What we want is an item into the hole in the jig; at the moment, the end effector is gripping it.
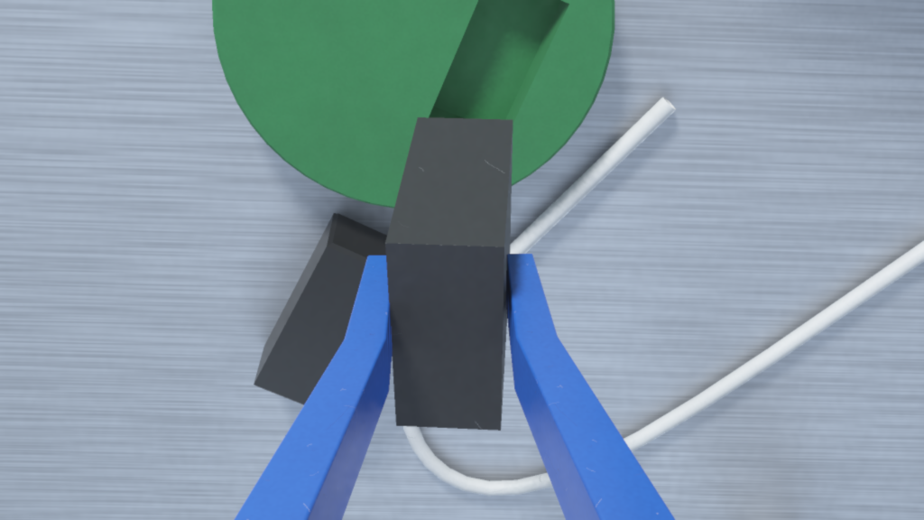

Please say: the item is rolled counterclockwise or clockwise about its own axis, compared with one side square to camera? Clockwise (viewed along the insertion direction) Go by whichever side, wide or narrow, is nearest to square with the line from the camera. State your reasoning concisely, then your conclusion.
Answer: Across its leading end, its midline runs from (420,202) to (511,205)
Square to the camera, that would run from (420,197) to (510,210)
So it's rolled about 7° counterclockwise
So: counterclockwise
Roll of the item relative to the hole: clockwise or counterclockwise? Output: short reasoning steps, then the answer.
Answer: Across its leading end, its midline runs from (420,202) to (511,205)
Matched to the hole, that would run from (423,187) to (507,220)
So it's rolled about 23° counterclockwise
So: counterclockwise
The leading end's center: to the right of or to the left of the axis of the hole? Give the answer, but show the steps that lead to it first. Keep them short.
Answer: Leading end at (465,204), hole at (496,63)
Gap along the axis ≈ 58.2 mm
Pushed straight in, it lands at (461,107)
Its miss has a component of 38.8 px left
Scale that way ≈ 3.77 px/mm
Offset = 38.8 / 3.77 = 10.3 mm
So: left
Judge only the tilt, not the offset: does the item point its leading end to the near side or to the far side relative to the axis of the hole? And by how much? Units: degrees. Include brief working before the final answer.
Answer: Leading end at (465,204)
30 mm back along its center line: (454,282)
If it were straight, that would be at (468,274)
The difference has a component of 7.2 px to the far side
At about 4.49 px/mm, that's 7.2 / 4.49 = 1.6 mm
Its rear end leans asin(1.6 / 30) = 3° that way, so its leading end points to the near side
So: near side, 3°
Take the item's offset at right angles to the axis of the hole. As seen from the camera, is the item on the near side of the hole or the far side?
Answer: far
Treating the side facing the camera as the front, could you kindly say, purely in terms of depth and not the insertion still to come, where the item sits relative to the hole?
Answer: Behind it
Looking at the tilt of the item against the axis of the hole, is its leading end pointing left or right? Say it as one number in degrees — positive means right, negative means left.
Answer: 5
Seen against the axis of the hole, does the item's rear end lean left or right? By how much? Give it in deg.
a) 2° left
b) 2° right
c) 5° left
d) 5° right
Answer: c
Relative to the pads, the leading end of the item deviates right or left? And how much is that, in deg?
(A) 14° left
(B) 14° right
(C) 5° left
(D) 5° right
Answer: D
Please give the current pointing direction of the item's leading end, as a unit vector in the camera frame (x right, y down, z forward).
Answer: [0.07, -0.55, 0.83]
